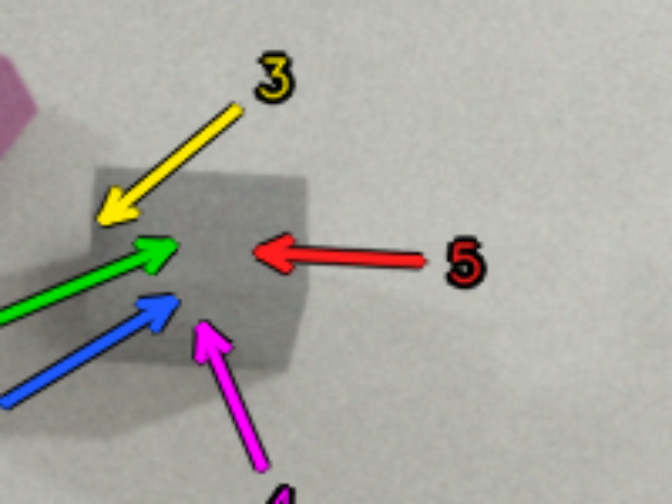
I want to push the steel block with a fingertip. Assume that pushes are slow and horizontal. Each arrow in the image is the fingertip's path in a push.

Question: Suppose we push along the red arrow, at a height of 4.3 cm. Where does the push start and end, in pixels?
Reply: From (419, 261) to (261, 252)

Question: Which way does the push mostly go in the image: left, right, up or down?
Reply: left

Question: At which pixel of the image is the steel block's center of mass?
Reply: (192, 270)

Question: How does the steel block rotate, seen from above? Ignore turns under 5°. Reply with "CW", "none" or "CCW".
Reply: none
